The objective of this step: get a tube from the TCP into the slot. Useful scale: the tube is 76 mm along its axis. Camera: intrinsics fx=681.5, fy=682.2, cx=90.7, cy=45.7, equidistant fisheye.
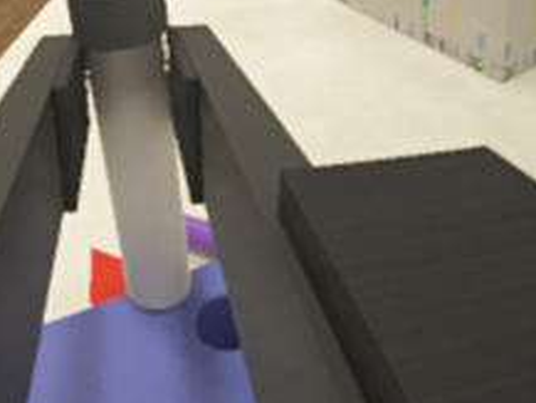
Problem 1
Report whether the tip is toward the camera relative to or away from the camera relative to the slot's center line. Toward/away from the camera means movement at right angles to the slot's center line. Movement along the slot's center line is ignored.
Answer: away
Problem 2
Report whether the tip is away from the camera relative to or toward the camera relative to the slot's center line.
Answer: away
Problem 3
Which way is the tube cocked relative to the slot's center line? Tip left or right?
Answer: left
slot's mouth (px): (230, 320)
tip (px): (159, 288)
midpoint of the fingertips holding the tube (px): (127, 75)
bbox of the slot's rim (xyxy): [193, 293, 268, 349]
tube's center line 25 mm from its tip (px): (147, 206)
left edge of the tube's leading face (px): (130, 292)
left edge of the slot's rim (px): (193, 326)
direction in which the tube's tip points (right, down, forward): [0.16, 0.89, 0.42]
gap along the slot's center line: 1.3 mm
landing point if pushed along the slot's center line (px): (159, 292)
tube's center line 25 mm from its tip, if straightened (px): (143, 207)
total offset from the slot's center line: 19.3 mm
